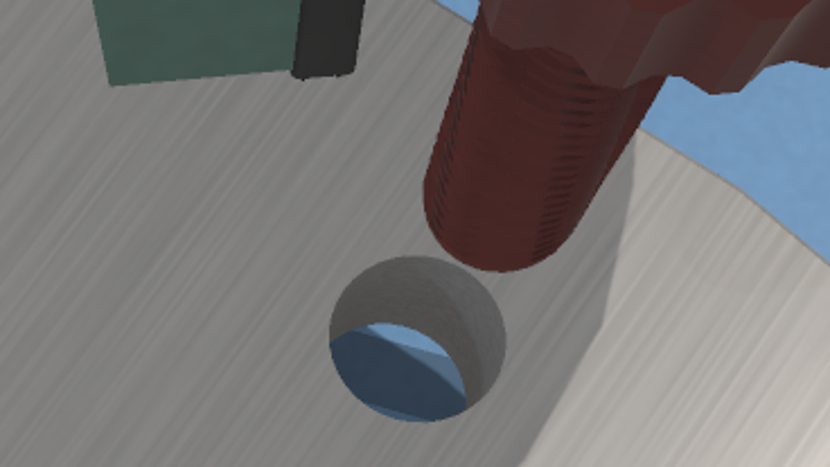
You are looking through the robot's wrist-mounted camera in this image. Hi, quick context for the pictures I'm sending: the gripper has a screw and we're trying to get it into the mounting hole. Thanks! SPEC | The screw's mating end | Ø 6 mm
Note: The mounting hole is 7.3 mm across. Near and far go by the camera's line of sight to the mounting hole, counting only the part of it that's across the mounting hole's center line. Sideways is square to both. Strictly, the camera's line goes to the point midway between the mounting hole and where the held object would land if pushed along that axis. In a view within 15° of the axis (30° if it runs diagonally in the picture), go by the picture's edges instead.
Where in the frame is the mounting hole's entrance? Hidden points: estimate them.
[417, 338]

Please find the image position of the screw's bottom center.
[500, 199]

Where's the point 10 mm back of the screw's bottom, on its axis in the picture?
[544, 102]

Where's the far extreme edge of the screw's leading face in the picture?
[535, 132]

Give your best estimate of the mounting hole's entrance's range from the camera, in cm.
8.0 cm

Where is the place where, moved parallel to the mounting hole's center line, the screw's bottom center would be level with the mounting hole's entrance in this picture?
[458, 276]

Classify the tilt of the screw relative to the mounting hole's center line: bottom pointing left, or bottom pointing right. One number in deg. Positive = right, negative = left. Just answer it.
1

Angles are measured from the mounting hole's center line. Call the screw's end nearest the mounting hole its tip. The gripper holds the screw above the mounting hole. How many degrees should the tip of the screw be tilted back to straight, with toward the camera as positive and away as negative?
+8°

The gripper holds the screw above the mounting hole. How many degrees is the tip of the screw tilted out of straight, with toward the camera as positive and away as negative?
-8°

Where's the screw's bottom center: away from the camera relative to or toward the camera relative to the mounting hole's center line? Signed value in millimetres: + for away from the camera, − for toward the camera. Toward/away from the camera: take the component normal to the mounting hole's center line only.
3
